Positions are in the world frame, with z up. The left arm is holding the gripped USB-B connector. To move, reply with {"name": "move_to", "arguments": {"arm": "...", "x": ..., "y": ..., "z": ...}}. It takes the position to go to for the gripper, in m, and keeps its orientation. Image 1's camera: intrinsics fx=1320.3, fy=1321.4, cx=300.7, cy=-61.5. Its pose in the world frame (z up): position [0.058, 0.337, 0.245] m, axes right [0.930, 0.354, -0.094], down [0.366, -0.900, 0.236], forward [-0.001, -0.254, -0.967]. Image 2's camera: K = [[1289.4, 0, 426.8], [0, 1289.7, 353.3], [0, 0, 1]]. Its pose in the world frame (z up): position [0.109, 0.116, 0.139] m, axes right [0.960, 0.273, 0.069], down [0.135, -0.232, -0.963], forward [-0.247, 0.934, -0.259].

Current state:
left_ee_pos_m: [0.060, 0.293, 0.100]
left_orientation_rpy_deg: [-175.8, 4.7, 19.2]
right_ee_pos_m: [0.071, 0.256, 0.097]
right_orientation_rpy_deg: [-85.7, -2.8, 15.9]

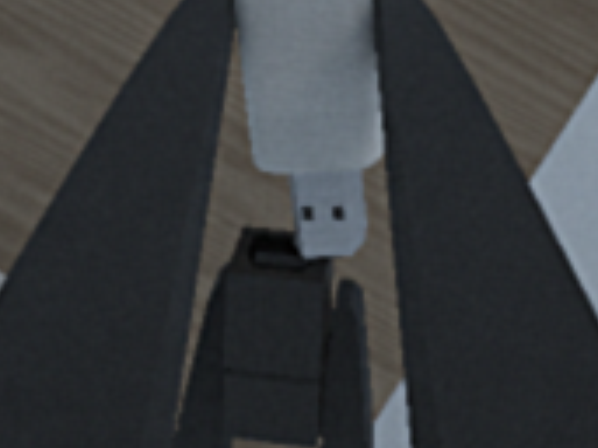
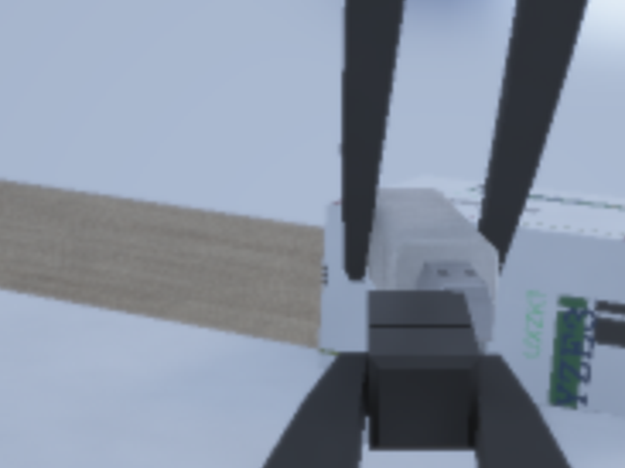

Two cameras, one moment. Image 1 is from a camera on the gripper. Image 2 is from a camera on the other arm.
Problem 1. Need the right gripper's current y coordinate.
0.256
